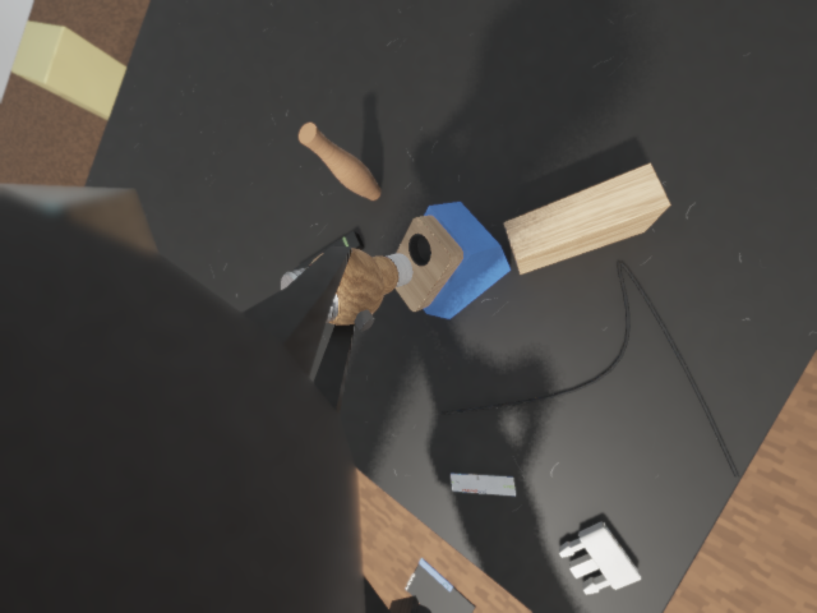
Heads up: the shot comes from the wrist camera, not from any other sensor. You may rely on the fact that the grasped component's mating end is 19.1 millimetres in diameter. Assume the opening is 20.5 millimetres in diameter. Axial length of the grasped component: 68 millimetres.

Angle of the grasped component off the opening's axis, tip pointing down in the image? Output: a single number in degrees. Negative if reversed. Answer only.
-1
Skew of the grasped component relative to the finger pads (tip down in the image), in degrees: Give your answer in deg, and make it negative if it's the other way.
0
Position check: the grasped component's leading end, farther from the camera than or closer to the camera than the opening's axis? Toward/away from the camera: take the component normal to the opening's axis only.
Closer
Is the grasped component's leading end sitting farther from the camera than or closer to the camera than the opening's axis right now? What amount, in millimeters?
Closer, 8.7 mm
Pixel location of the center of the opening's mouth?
(419, 250)
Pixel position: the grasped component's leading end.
(401, 268)
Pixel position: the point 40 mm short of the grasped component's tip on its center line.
(345, 286)
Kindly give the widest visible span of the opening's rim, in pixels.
31 px
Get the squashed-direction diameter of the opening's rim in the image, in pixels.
21 px
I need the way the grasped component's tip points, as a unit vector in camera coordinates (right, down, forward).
[0.72, -0.31, 0.63]
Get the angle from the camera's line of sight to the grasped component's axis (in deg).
50 degrees
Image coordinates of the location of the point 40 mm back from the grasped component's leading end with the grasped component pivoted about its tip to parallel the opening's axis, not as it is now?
(343, 285)
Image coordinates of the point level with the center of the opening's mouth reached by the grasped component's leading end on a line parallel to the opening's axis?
(431, 260)
